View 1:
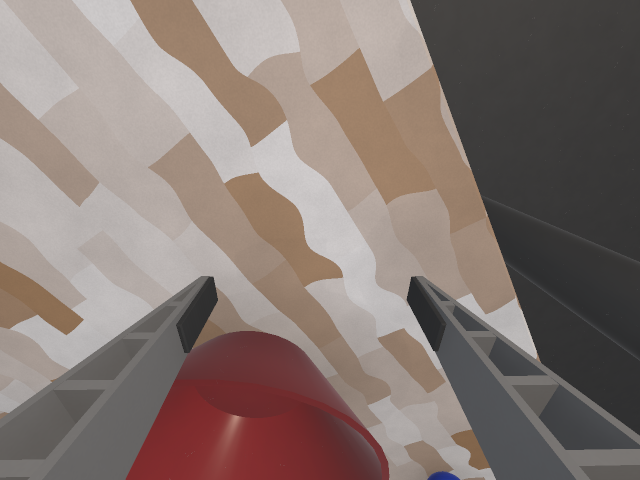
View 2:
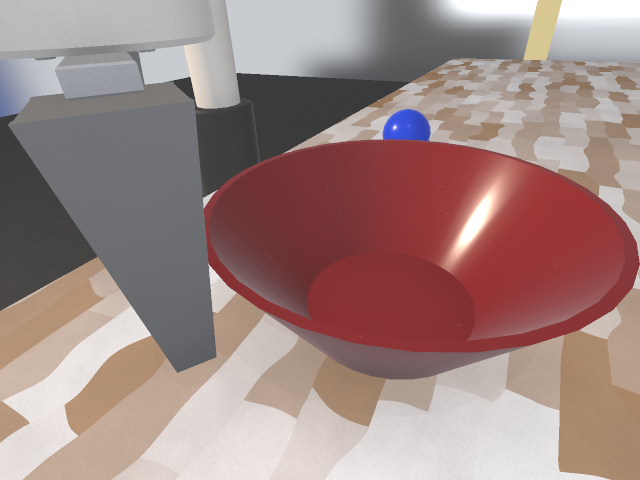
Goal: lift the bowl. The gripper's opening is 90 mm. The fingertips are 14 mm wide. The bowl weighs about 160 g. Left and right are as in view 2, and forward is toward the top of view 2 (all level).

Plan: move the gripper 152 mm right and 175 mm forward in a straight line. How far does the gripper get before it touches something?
About 4 mm
